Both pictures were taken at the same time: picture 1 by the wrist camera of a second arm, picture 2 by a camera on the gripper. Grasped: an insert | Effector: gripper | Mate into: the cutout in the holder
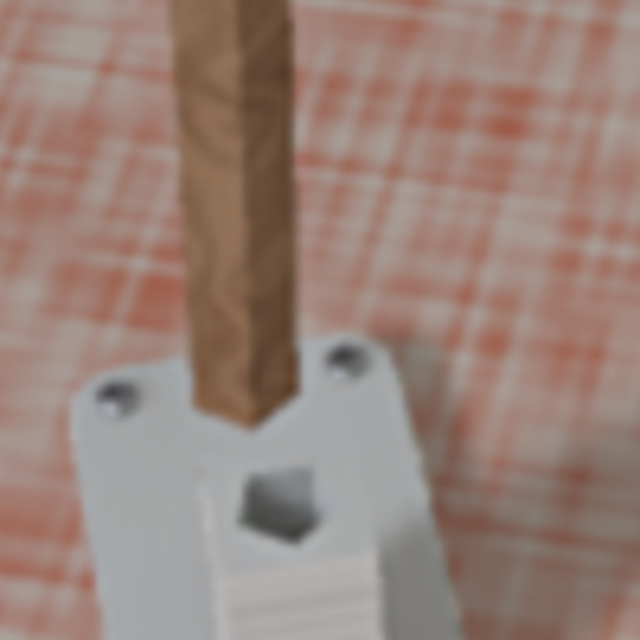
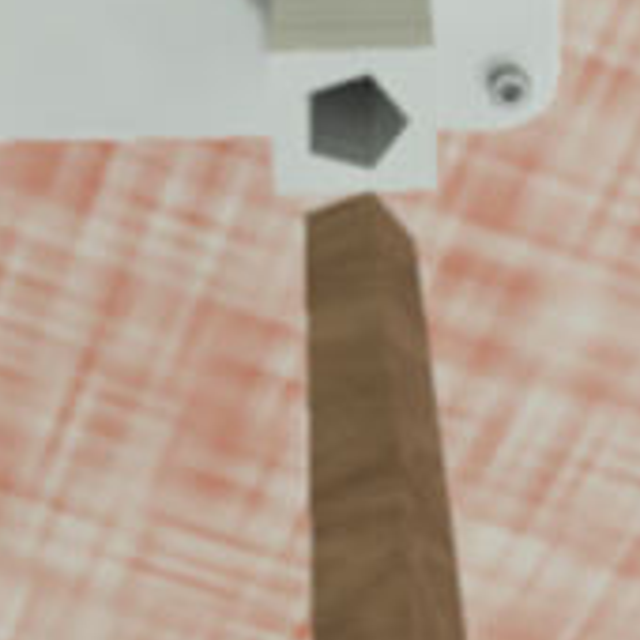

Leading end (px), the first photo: [243, 391]
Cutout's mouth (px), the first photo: [286, 504]
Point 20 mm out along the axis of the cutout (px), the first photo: [274, 357]
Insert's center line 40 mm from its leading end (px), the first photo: [231, 67]
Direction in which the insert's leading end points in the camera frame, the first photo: [0.01, 0.54, 0.84]
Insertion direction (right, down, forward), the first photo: [0.05, 0.57, 0.82]
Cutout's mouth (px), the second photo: [353, 122]
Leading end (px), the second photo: [354, 240]
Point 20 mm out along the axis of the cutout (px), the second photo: [351, 230]
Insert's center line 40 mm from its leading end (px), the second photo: [373, 521]
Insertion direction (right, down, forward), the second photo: [0.07, -0.33, 0.94]
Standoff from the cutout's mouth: 16 mm
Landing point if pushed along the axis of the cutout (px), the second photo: [355, 151]
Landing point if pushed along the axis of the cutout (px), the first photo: [255, 510]
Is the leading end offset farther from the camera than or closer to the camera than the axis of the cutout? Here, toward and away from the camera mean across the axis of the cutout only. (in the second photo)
Farther
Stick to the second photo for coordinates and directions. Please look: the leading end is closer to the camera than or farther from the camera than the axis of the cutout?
Farther
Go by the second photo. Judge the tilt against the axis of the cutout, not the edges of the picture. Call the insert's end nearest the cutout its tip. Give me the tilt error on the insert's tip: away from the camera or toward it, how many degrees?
Away from the camera, 2°
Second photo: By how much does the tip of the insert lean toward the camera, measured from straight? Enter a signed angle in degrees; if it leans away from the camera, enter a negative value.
-2°
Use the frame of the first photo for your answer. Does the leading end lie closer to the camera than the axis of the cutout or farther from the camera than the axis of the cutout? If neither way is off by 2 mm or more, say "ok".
ok
